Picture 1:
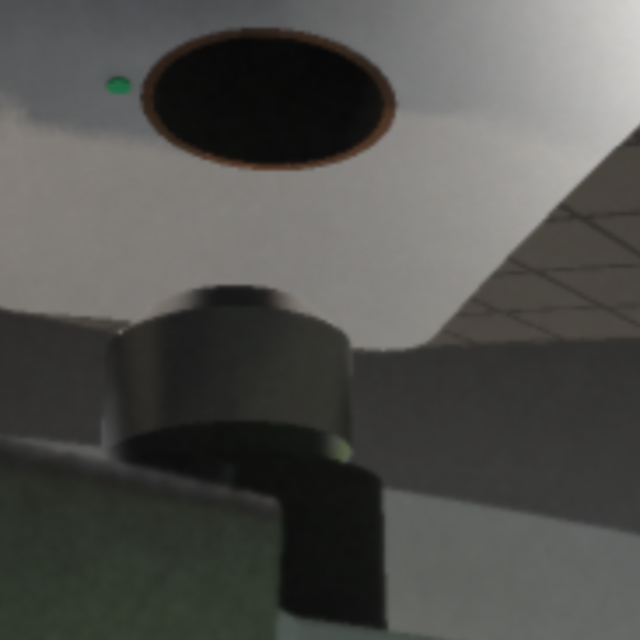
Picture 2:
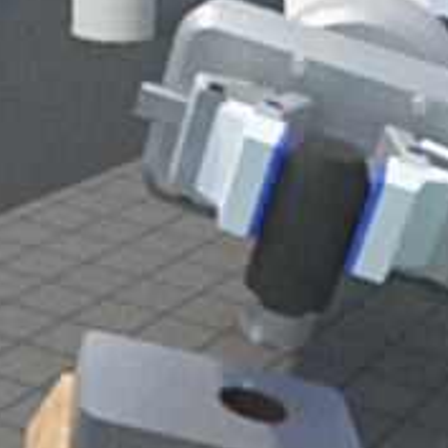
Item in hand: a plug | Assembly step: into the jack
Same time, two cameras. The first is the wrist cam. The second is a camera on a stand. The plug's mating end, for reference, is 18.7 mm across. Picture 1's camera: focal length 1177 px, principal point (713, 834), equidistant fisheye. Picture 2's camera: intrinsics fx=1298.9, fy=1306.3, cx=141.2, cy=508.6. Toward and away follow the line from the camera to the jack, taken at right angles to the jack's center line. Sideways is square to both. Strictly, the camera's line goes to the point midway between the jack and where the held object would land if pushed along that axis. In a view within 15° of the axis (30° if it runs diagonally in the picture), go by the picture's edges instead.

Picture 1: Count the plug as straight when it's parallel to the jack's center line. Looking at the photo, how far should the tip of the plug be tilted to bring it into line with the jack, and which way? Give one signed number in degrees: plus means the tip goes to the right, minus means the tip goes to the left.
4.6°

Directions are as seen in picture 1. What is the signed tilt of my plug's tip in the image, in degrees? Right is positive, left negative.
-4.6°

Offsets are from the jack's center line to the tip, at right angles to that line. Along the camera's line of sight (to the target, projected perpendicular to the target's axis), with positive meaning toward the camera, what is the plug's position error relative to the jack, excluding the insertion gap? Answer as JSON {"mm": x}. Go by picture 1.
{"mm": -0.9}

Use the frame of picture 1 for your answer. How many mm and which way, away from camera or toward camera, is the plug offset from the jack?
0.9 mm away from the camera.

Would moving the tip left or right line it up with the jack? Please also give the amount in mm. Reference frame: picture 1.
right, 0.4 mm

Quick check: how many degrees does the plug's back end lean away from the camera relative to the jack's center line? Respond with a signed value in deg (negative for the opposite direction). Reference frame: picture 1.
+2.0

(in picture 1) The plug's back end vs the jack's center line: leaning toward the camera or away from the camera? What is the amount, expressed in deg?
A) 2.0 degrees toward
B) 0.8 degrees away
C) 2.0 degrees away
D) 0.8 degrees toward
C

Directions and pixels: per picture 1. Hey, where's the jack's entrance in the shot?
(267, 105)

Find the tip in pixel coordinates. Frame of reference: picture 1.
(229, 319)

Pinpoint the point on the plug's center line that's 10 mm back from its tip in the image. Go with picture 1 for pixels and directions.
(226, 443)

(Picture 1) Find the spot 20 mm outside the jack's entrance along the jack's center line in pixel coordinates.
(234, 319)

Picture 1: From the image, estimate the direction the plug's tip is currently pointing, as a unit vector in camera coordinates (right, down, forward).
[-0.06, -1.00, -0.07]

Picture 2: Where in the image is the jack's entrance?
(252, 404)

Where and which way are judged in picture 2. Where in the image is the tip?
(271, 338)

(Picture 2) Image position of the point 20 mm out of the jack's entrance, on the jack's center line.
(275, 337)

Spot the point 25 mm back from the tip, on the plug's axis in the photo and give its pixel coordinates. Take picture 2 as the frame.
(300, 251)

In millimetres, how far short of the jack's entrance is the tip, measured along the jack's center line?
19.6 mm

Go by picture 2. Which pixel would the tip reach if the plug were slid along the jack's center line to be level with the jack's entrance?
(249, 403)

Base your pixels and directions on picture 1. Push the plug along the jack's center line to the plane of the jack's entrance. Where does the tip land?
(261, 110)
